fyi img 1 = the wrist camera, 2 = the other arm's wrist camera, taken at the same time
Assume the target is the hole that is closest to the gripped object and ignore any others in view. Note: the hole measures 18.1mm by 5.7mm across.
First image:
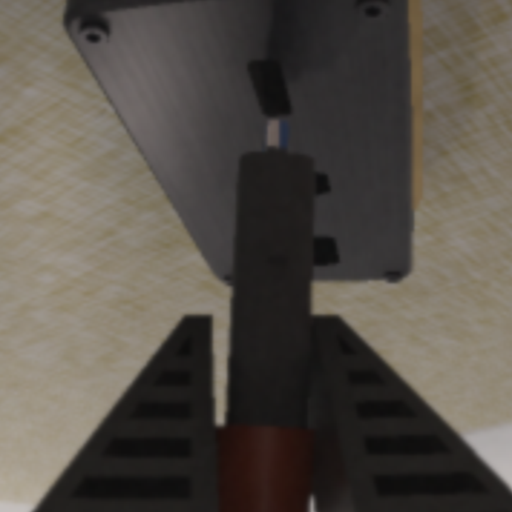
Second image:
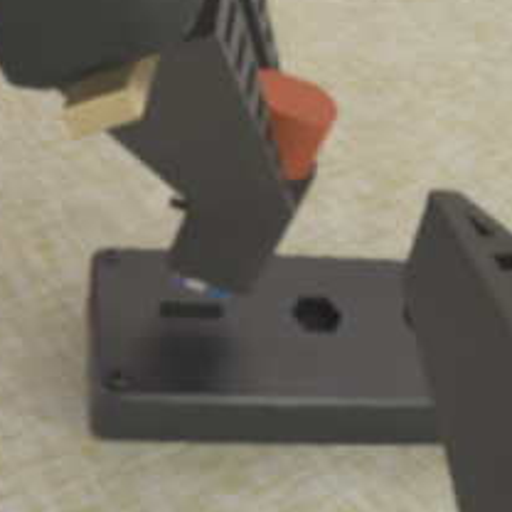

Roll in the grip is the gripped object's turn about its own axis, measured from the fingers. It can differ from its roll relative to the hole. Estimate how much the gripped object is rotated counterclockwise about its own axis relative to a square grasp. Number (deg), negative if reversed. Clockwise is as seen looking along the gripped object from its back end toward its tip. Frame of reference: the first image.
0
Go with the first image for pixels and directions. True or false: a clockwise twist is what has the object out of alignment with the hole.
True
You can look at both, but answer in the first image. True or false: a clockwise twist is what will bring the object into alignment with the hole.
False
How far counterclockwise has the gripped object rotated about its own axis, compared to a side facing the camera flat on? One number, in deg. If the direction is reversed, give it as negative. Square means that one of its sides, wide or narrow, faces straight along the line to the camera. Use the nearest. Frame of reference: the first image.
-4
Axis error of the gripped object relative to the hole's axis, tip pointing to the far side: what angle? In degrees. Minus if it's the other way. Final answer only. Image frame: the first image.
-10
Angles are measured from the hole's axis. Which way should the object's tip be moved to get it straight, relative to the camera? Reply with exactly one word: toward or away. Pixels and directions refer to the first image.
away
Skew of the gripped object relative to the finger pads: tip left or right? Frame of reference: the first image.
Right
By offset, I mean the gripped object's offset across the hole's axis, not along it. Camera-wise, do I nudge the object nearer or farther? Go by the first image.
nearer
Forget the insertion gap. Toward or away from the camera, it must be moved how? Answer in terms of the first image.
Toward the camera
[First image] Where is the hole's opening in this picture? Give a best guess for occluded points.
(270, 89)
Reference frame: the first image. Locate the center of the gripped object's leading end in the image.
(274, 137)
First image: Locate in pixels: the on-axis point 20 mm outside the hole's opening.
(268, 188)
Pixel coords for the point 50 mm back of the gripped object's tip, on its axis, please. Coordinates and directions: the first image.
(263, 427)
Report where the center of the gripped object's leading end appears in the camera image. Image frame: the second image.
(202, 286)
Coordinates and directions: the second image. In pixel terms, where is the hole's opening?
(190, 310)
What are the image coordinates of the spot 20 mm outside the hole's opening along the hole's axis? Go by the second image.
(202, 259)
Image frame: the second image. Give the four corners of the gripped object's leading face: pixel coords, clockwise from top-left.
(177, 273), (229, 291), (227, 300), (175, 282)
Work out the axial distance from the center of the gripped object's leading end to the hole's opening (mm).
9.0 mm
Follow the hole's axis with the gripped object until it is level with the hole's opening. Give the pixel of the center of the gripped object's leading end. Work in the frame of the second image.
(197, 309)
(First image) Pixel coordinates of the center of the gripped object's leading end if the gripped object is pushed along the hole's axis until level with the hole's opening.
(275, 94)
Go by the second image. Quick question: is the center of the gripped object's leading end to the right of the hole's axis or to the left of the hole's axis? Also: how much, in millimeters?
Right, 1.6 mm
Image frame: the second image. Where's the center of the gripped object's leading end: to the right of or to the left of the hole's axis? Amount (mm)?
Right, 1.6 mm
